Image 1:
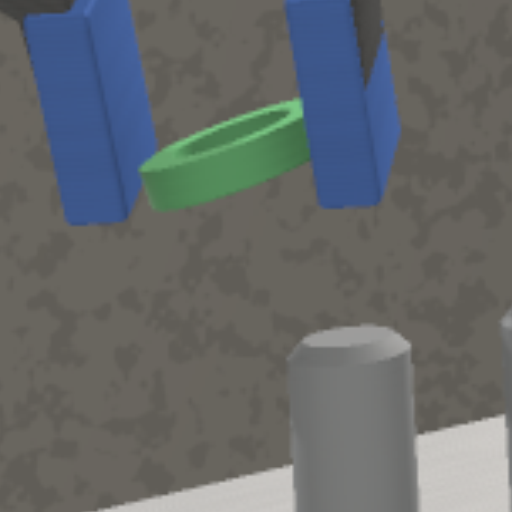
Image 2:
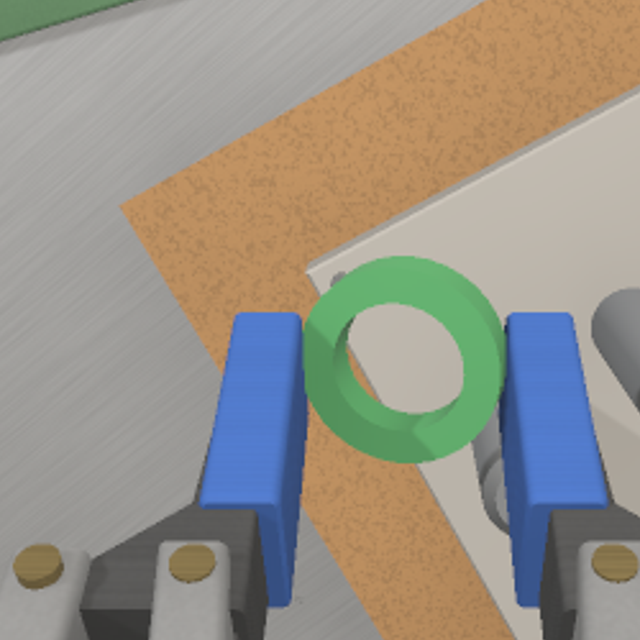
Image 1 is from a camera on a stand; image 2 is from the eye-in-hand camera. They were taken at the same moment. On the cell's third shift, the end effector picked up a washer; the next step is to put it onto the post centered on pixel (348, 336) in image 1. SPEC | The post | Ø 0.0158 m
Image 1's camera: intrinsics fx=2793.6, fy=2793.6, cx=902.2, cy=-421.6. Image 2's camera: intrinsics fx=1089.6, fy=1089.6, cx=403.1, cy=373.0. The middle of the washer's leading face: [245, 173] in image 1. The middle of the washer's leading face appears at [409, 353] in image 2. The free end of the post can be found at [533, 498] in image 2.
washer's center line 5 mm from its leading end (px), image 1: [234, 139]
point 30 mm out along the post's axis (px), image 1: [335, 103]
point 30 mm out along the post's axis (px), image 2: [561, 591]
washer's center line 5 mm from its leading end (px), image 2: [399, 365]
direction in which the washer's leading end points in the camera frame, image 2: [0.25, -0.35, 0.90]
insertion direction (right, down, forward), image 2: [-0.01, -0.29, 0.96]
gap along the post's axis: 17 mm
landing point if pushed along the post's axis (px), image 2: [408, 321]
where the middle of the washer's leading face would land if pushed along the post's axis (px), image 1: [252, 297]
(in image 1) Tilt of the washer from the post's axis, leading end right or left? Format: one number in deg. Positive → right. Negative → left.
16
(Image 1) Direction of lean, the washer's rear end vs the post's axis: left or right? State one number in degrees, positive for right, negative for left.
-16
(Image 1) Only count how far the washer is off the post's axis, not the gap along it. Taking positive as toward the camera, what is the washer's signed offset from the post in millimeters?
-32 mm
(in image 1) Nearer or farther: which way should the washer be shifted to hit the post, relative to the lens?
Nearer
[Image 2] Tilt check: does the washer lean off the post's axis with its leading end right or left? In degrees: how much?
16° right
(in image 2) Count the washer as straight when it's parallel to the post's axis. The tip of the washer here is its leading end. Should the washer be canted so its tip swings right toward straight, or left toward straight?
Left
